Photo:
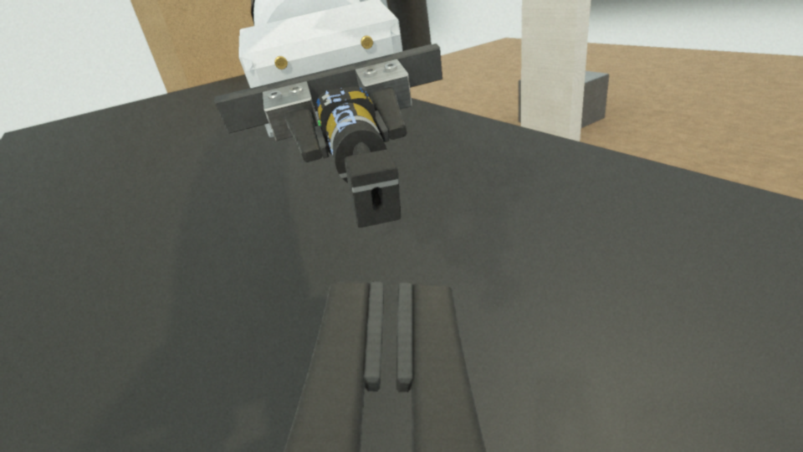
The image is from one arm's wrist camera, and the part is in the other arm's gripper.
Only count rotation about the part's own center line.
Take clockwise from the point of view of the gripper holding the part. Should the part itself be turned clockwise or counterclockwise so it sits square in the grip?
clockwise
